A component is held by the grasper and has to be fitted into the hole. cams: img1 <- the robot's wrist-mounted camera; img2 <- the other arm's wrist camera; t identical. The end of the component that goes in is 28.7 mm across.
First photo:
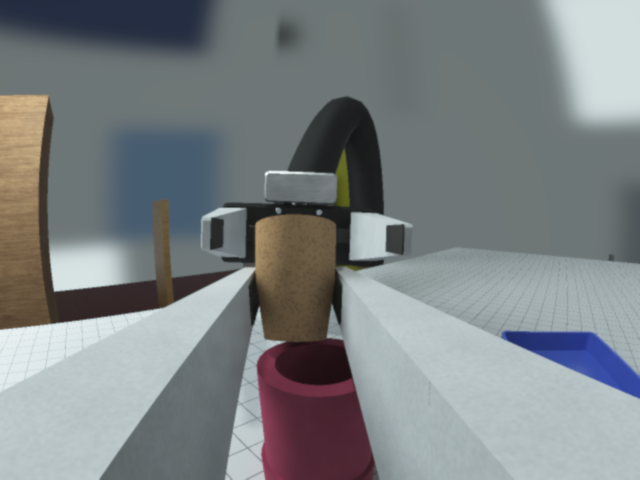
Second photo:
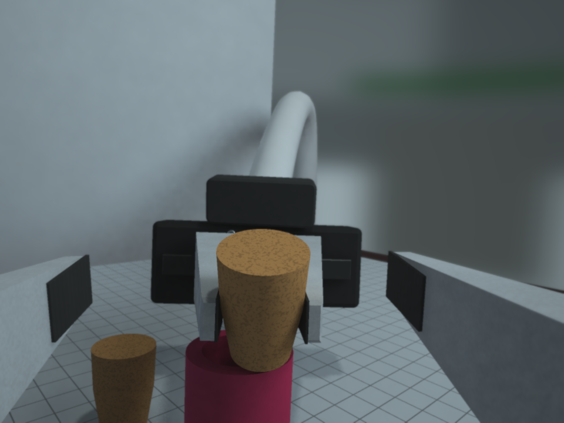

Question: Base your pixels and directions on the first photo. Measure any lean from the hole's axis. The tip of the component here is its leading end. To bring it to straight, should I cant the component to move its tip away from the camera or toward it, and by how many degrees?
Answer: Tip away from the camera, 19°
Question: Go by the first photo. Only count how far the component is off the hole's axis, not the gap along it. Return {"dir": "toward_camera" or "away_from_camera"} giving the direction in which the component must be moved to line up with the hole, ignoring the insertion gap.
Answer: {"dir": "toward_camera"}
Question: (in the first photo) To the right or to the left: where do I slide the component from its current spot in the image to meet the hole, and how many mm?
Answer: To the right, 8.0 mm
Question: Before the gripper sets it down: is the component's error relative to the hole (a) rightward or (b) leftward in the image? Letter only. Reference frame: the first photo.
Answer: b
